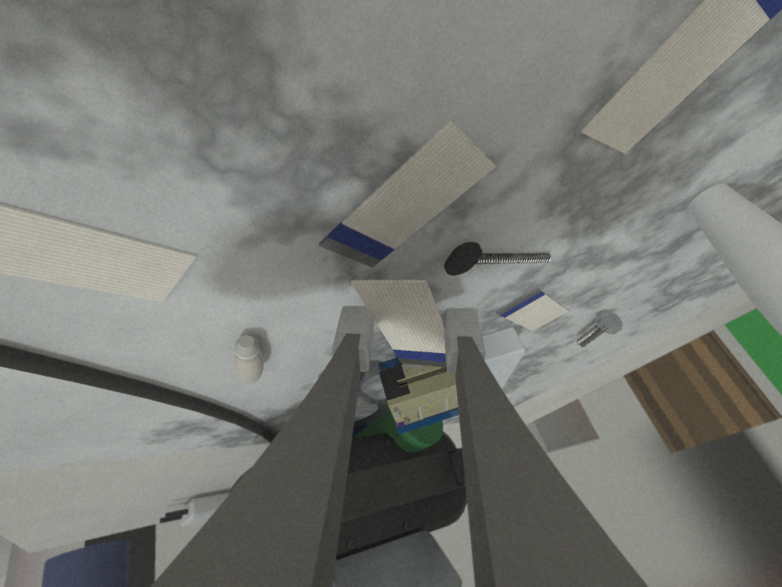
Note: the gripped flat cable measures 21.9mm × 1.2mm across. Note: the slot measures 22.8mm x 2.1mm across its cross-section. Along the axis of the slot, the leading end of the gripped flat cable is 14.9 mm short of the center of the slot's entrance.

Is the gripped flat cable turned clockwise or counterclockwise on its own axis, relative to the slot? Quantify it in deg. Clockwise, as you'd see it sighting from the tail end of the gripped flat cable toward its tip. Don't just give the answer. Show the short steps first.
Across its tip, its midline runs from [401, 361] to [460, 367]
Matched to the slot, that would run from [401, 375] to [458, 353]
So it's rolled about 29° clockwise
Answer: Clockwise, 29 degrees
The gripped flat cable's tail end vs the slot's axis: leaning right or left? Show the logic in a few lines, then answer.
Tip at [430, 364]
30 mm back along its center line: [406, 317]
If it were straight, that would be at [428, 329]
The difference has a component of 21.8 px left
At about 3.39 px/mm, that's 21.8 / 3.39 = 6.4 mm
Its tail end leans asin(6.4 / 30) = 12° that way, so its tip points right
Answer: Left
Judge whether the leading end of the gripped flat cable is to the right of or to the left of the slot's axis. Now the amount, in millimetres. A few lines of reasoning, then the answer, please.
Tip at [430, 364], slot at [426, 375]
Gap along the axis ≈ 14.9 mm
Pushed straight in, it lands at [430, 377]
Its miss has a component of 4.5 px right
Scale that way ≈ 2.58 px/mm
Offset = 4.5 / 2.58 = 1.7 mm
Answer: Right, 1.7 mm
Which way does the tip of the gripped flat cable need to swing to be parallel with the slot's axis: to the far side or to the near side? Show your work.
Tip at [430, 364]
30 mm back along its center line: [406, 317]
If it were straight, that would be at [428, 329]
The difference has a component of 14.1 px to the far side
At about 3.07 px/mm, that's 14.1 / 3.07 = 4.6 mm
Its tail end leans asin(4.6 / 30) = 9° that way, so its tip points to the near side
Answer: Far side
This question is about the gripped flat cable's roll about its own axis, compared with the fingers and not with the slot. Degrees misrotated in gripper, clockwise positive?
+13°
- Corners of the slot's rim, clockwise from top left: [397, 381], [452, 364], [454, 368], [399, 386]
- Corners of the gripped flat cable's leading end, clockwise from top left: [402, 360], [460, 365], [460, 368], [401, 363]
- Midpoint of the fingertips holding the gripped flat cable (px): [408, 318]
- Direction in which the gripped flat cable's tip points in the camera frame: [0.31, 0.60, 0.74]
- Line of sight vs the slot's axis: 18 degrees
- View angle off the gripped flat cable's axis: 31 degrees
